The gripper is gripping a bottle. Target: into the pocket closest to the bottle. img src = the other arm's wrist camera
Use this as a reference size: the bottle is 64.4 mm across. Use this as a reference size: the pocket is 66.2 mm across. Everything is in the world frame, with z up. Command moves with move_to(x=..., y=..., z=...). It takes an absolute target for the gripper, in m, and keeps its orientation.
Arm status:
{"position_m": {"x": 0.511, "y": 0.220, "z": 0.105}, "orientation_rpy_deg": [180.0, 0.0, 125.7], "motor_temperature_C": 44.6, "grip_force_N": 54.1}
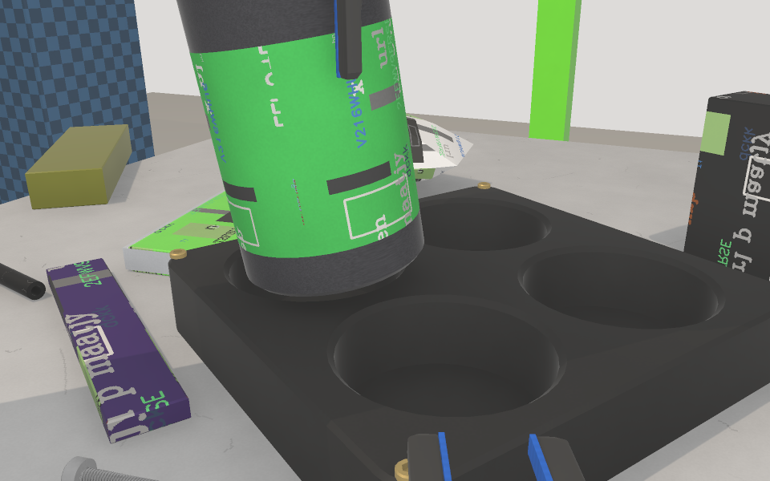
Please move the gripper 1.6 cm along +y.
move_to(x=0.511, y=0.236, z=0.105)

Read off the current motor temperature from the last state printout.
44.6 C
